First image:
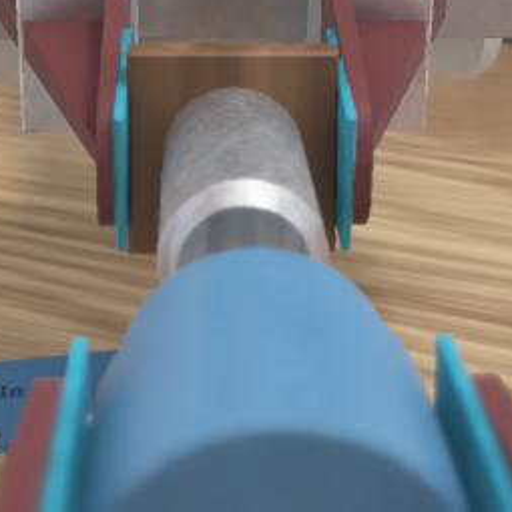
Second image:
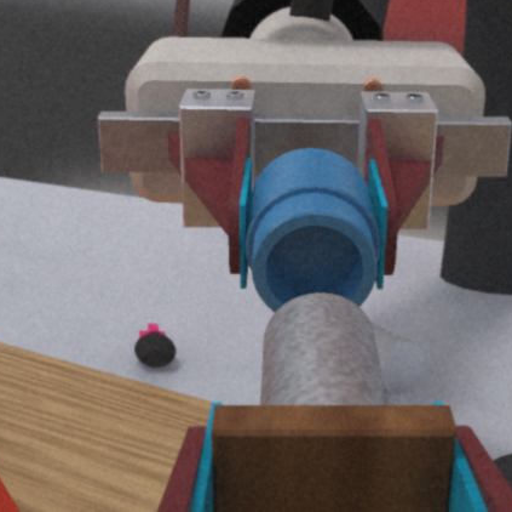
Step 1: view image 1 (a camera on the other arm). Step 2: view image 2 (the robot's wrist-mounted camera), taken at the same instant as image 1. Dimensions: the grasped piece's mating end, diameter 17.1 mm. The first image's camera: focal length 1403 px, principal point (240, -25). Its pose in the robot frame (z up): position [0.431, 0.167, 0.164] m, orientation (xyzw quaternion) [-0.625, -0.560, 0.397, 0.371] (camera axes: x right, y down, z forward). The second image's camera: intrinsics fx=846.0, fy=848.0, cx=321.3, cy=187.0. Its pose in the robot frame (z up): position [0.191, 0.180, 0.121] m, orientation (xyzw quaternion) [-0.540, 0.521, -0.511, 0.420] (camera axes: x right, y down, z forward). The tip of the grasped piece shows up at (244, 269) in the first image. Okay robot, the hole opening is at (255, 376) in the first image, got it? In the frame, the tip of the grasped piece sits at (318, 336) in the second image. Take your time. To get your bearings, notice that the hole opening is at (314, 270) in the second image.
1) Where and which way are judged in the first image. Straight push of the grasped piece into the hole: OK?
Yes. It's lined up and straight, so slide it straight in.
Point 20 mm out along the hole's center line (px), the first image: (245, 280)
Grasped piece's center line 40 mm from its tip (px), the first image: (231, 144)
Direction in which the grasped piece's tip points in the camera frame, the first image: [0.04, 0.19, -0.98]
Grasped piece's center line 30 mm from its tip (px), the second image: (327, 464)
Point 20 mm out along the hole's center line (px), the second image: (318, 327)
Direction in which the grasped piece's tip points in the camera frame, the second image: [-0.04, -0.36, 0.93]
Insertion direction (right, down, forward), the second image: [-0.04, -0.36, 0.93]
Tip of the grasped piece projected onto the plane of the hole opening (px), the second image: (314, 270)
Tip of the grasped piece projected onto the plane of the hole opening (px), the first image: (255, 376)
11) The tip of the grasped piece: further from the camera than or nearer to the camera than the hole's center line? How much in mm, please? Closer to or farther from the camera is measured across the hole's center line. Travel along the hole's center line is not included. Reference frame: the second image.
0.0 mm
